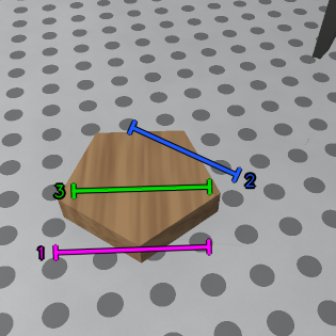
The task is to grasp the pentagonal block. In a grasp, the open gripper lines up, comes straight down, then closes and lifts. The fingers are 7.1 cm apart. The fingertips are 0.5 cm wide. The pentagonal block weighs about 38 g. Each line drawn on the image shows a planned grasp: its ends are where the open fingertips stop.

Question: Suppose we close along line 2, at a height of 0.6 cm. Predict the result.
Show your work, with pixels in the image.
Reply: Open fingertips: (132, 127) and (236, 175)
Way in: clear.
The fingers overlap it by 0.9 cm from their tips.
They meet a corner or a slope.
That's too steep for friction to hold.
Answer: It slips out as the fingers close.
